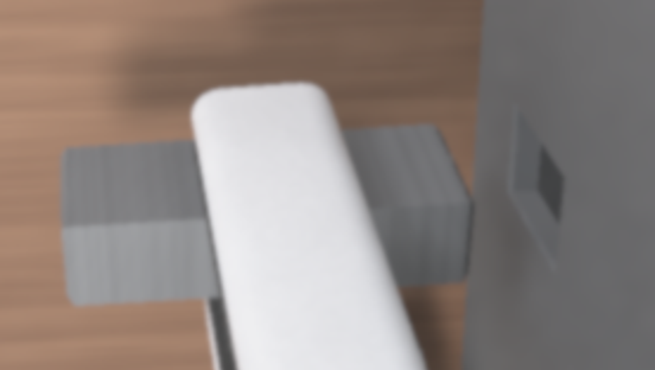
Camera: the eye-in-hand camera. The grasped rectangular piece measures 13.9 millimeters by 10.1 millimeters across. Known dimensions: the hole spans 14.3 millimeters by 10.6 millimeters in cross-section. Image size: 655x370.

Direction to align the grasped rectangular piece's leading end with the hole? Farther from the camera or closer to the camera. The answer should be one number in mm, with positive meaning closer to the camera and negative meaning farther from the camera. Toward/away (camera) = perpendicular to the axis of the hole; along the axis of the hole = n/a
+1

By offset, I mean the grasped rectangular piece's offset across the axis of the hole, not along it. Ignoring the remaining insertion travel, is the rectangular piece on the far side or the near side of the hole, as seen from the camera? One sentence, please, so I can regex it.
It is on the far side.

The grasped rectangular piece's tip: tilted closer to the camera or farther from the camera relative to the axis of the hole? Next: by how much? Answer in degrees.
0°

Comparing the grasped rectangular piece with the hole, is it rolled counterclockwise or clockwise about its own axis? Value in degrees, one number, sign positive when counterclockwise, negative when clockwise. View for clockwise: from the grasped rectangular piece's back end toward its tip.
-4

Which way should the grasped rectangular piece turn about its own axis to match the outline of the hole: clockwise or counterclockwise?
counterclockwise
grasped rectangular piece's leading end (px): (454,200)
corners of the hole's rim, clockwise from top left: (515,107), (562,178), (554,269), (508,191)
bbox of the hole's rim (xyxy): [508, 107, 562, 269]
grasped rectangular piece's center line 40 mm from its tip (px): (72,224)
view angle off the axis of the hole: 72°
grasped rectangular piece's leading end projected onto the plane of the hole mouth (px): (531,196)
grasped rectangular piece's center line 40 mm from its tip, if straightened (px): (72,224)
